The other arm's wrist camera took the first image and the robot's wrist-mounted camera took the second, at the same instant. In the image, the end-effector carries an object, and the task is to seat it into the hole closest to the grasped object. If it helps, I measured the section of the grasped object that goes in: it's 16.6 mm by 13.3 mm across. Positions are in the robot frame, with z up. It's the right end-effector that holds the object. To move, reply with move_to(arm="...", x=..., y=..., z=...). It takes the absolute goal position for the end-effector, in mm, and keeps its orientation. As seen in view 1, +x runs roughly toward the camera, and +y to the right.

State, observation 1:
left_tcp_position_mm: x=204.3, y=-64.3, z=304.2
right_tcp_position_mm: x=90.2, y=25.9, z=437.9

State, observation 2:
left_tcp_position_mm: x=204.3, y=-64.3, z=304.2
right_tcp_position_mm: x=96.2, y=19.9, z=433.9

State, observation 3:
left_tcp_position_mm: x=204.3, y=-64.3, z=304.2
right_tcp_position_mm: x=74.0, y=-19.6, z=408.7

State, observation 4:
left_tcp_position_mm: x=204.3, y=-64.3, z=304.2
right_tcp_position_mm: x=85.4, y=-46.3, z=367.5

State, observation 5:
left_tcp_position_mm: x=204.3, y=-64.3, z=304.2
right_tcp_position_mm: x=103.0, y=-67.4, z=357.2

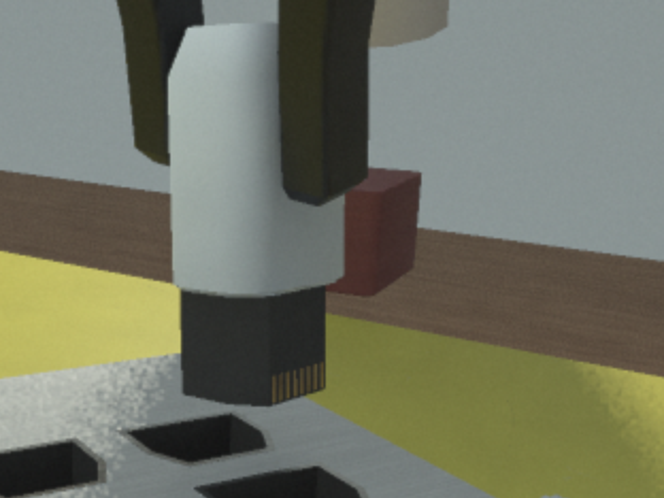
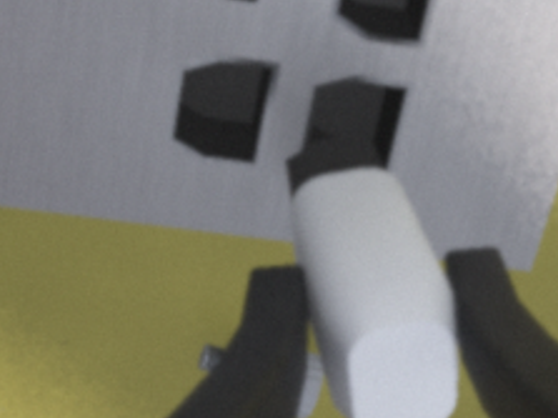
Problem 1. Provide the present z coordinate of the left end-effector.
304.2 mm
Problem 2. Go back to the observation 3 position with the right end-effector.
move_to(arm="right", x=74.0, y=-19.6, z=408.7)
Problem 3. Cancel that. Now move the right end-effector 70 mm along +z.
move_to(arm="right", x=103.0, y=-67.4, z=427.2)
